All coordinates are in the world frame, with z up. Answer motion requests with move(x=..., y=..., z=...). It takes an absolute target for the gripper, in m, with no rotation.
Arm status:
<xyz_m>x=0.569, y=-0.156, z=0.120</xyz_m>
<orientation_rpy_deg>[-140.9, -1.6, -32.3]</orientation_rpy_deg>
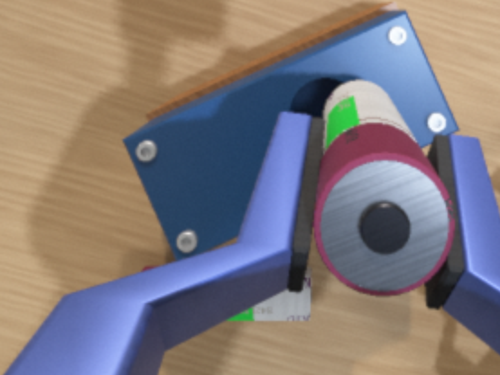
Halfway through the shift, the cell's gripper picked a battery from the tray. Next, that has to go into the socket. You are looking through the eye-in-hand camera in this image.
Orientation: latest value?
[-140.9, -1.6, -32.3]
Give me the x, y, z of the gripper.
x=0.569, y=-0.156, z=0.120
